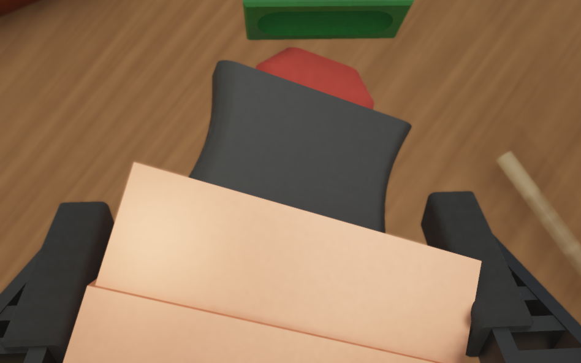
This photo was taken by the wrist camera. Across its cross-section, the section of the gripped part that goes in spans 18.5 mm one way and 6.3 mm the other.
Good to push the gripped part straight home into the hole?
No. Tilt the gripped part's tail end 16° right, pivoting on its tip. Twist it 14° counterclockwise, as seen from its tail end. Move the gripped part 1 mm right and 6 mm closer to the camera. Then guide it straight in.
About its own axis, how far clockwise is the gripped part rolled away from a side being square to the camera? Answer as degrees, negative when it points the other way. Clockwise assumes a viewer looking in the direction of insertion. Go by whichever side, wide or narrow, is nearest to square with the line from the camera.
14
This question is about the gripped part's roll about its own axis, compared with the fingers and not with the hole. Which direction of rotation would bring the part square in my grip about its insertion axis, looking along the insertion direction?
Counterclockwise
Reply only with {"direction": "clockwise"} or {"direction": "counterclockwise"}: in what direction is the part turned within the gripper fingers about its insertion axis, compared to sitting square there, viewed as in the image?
{"direction": "clockwise"}
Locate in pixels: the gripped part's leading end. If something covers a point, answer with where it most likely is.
(321, 62)
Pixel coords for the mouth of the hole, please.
(325, 23)
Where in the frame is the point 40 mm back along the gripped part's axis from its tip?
(253, 335)
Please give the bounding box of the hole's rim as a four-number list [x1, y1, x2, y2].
[257, 10, 393, 35]
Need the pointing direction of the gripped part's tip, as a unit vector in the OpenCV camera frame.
[0.24, -0.95, 0.18]
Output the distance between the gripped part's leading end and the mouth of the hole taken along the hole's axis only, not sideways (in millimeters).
3 mm
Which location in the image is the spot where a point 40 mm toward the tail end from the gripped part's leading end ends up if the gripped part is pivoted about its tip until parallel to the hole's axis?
(335, 344)
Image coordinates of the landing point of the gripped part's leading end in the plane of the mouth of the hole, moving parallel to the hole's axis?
(320, 42)
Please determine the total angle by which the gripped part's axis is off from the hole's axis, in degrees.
16°
